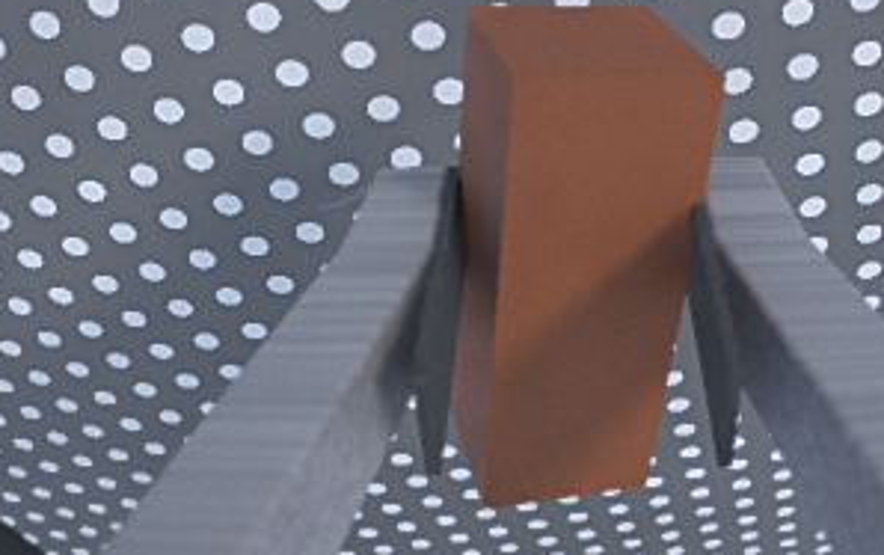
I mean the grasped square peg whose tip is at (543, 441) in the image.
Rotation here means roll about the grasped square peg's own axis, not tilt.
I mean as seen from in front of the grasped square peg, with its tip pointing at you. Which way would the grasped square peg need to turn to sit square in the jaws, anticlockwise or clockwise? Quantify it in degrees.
16° anticlockwise

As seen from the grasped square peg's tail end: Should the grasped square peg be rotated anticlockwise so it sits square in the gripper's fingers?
No

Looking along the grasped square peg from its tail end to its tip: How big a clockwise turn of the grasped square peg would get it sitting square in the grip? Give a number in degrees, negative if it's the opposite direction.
16

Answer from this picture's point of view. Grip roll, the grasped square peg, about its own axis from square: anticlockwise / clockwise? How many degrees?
16° anticlockwise
